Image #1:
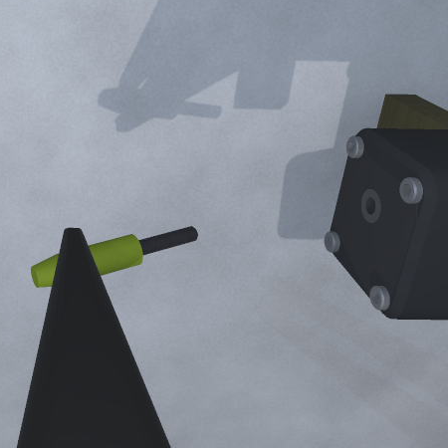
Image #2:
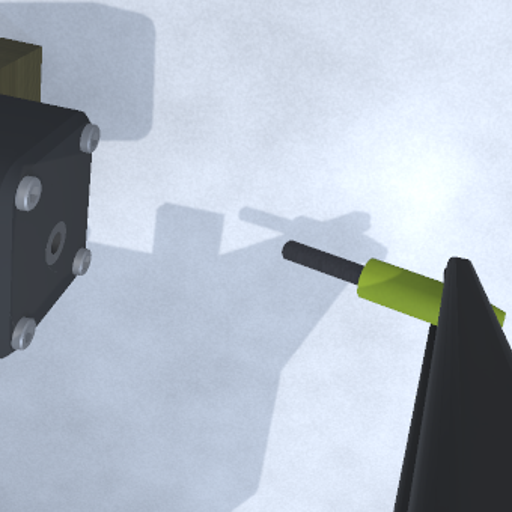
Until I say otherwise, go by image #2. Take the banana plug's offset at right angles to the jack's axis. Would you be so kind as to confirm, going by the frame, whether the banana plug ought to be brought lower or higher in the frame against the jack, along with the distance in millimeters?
Lower, 8 mm
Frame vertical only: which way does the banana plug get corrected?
Toward the bottom
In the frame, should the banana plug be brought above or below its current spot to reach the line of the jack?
Below
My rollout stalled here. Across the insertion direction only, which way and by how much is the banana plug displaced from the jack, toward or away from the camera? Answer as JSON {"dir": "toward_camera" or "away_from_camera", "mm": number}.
{"dir": "toward_camera", "mm": 5}
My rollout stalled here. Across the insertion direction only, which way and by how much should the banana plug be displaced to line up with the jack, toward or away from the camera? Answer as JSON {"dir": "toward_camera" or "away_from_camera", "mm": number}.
{"dir": "away_from_camera", "mm": 5}
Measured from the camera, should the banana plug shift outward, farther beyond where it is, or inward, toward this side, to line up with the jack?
Outward
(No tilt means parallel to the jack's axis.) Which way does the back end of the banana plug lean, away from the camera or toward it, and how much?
Toward the camera, 20 degrees.
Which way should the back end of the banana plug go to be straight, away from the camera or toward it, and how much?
Away from the camera, 20 degrees.
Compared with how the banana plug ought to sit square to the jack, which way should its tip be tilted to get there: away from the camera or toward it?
Toward it
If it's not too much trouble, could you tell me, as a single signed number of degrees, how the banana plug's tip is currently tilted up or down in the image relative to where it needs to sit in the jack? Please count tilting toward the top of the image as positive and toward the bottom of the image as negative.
+8°
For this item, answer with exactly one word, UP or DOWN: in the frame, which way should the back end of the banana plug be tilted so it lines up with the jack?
UP
